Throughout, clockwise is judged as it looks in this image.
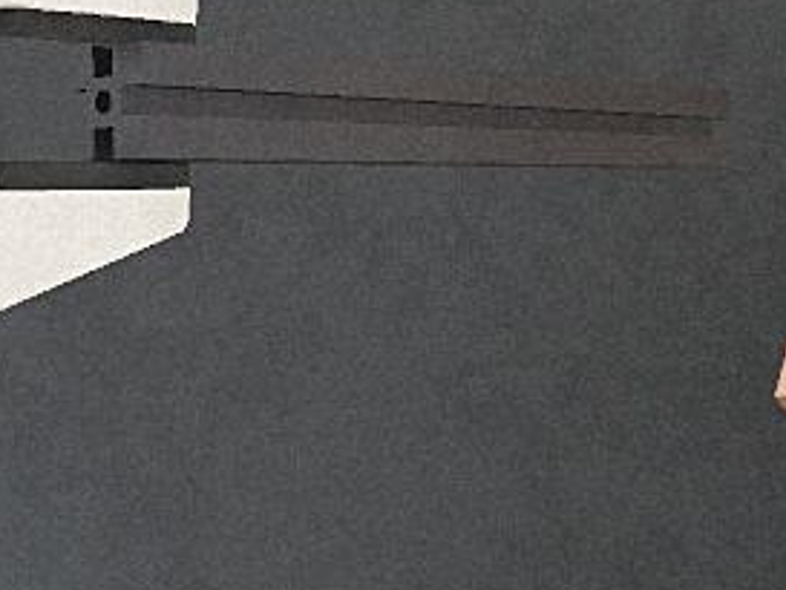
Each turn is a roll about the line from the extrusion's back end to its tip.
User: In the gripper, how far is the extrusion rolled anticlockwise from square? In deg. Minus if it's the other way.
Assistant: 5
